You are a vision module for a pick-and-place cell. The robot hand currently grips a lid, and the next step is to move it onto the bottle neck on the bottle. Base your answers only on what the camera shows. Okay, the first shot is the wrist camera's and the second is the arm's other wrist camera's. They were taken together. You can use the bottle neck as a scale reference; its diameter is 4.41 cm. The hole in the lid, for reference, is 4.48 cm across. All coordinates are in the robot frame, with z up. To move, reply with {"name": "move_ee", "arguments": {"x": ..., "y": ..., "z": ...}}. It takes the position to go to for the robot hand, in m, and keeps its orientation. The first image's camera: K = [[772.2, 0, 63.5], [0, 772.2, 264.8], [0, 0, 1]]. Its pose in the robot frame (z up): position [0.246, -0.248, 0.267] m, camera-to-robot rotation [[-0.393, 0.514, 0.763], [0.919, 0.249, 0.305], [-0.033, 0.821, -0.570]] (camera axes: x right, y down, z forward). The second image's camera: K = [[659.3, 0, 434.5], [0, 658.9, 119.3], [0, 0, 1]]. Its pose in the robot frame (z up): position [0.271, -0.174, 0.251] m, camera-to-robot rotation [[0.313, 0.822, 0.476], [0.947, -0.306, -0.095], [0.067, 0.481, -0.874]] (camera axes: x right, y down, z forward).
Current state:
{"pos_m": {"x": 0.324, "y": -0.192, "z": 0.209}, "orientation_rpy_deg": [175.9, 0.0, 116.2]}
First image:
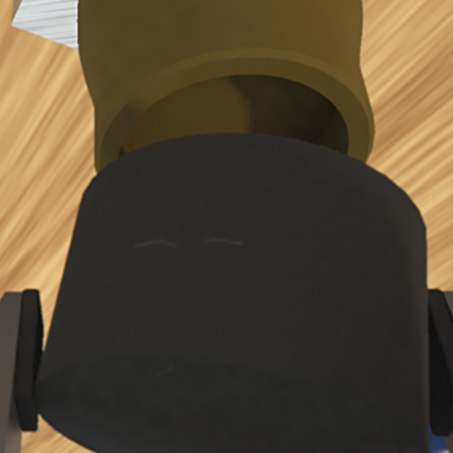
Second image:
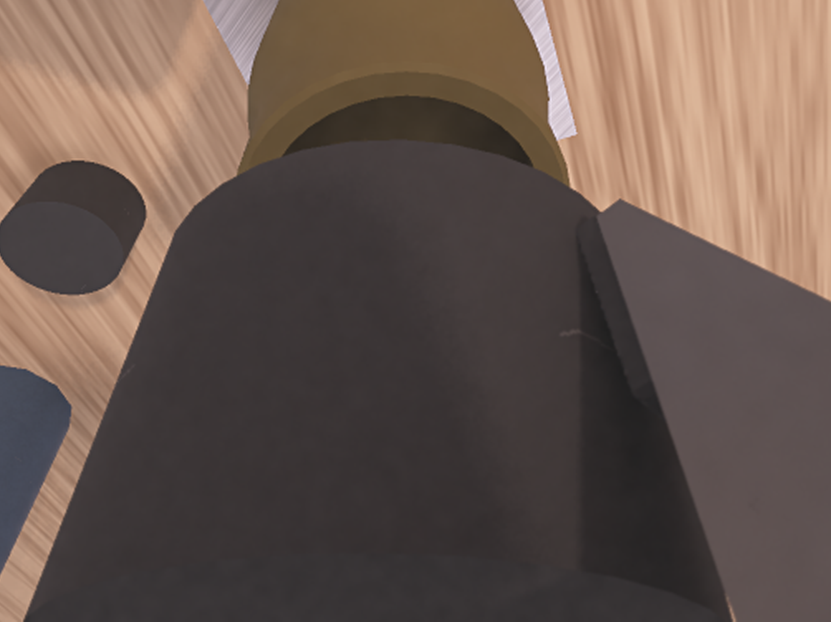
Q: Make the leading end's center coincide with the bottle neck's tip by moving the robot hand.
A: {"name": "move_ee", "arguments": {"x": 0.325, "y": -0.191, "z": 0.192}}
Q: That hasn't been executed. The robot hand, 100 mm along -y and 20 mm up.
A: {"name": "move_ee", "arguments": {"x": 0.324, "y": -0.292, "z": 0.229}}
